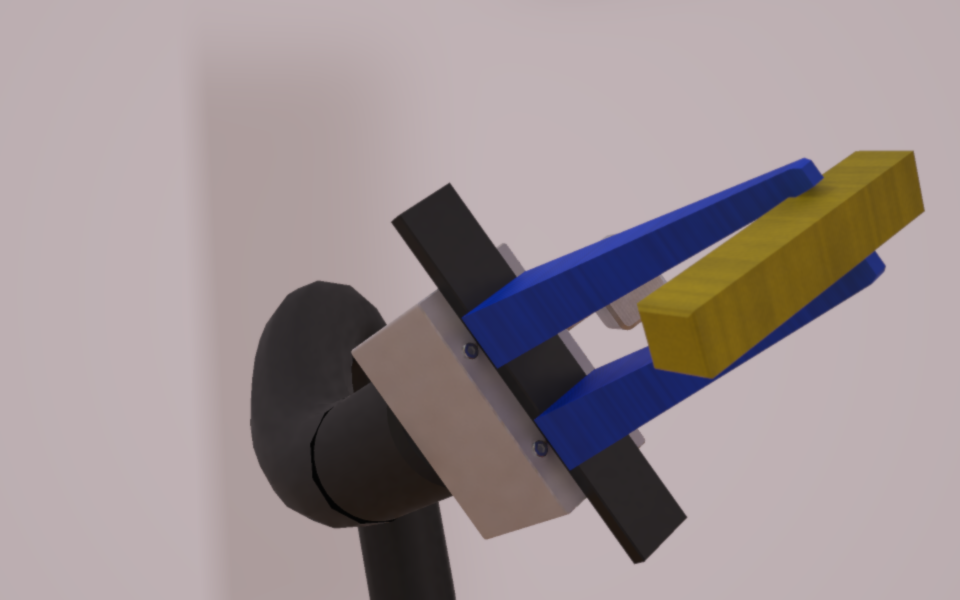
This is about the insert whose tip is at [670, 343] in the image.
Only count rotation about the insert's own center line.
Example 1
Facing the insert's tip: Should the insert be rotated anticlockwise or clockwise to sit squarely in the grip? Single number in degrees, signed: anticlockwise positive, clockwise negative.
25
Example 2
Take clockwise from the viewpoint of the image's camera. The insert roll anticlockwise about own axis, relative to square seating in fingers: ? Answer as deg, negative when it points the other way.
-25
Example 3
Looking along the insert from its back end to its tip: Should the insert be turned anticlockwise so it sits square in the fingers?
No
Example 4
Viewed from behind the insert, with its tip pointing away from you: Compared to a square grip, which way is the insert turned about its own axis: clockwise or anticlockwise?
Anticlockwise
